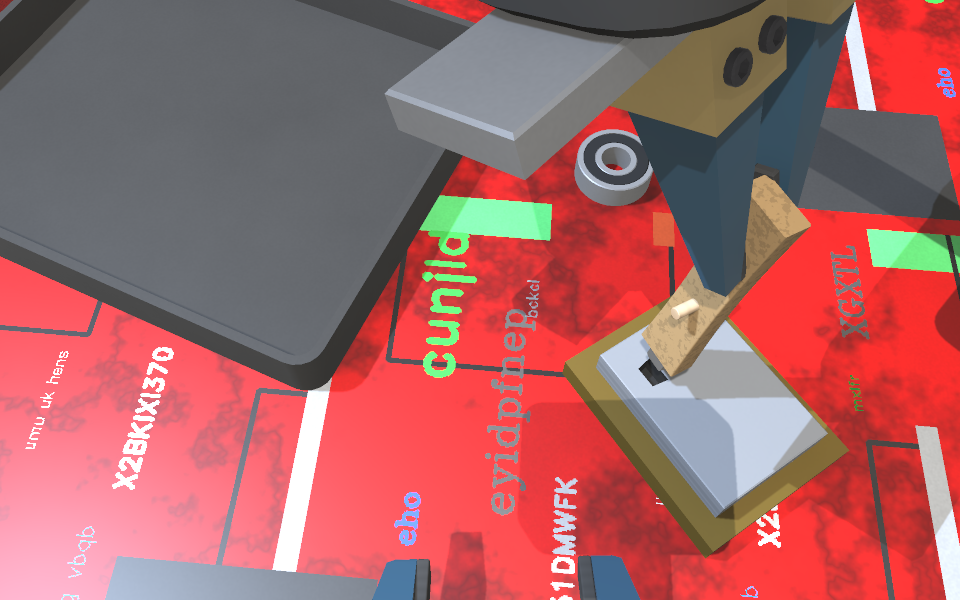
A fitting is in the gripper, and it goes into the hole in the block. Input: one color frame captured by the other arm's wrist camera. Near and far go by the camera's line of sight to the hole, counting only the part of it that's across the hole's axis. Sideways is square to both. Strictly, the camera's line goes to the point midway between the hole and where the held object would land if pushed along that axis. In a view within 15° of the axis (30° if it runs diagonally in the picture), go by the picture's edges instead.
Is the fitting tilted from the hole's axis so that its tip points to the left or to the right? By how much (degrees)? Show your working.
Tip at (658, 360)
50 mm back along its center line: (746, 244)
If it were straight, that would be at (713, 246)
The difference has a component of 29.3 px to the right
At about 5.55 px/mm, that's 29.3 / 5.55 = 5.3 mm
Its back end leans asin(5.3 / 50) = 6° that way, so its tip points to the left
So: 6° left
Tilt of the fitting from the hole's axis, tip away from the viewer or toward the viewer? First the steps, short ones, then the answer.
Tip at (658, 360)
50 mm back along its center line: (746, 244)
If it were straight, that would be at (713, 246)
The difference has a component of 16.7 px away from the viewer
At about 4.39 px/mm, that's 16.7 / 4.39 = 3.8 mm
Its back end leans asin(3.8 / 50) = 4° that way, so its tip points toward the viewer
So: Toward
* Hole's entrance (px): (652, 373)
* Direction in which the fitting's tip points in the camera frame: [-0.14, 0.49, 0.86]
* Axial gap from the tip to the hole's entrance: 6.9 mm
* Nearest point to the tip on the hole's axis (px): (658, 361)
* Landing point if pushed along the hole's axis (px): (652, 372)
